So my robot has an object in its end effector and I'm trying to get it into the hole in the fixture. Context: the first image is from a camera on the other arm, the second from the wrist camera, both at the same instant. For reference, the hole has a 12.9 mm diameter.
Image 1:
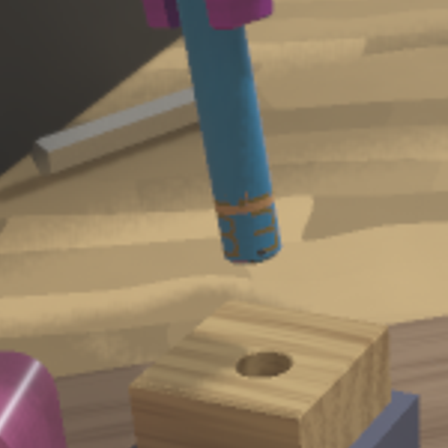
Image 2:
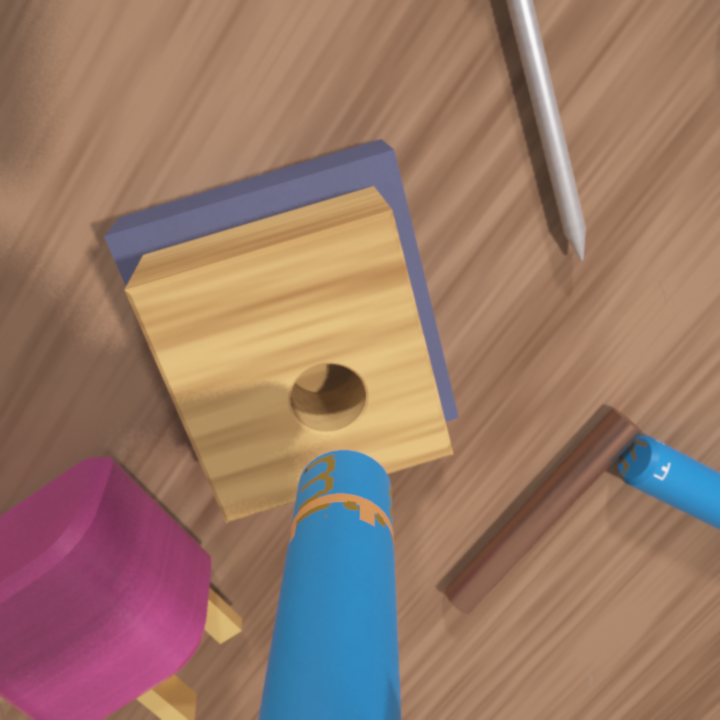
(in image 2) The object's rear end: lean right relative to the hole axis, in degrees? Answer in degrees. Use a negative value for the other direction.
-8
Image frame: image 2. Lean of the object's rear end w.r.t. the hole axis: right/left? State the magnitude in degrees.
left, 8°
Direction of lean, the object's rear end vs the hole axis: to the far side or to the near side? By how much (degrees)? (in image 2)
near side, 2°
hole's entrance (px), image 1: [263, 363]
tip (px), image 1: [253, 256]
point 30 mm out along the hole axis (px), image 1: [252, 238]
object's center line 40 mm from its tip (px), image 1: [220, 67]
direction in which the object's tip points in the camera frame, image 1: [0.16, 0.87, 0.46]
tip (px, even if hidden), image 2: [344, 485]
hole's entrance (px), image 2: [328, 399]
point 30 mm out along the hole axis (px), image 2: [348, 503]
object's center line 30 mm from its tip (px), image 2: [334, 654]
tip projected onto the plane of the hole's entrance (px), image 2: [328, 399]
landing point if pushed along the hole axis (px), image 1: [263, 363]
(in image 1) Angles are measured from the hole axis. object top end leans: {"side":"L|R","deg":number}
{"side":"L","deg":5}
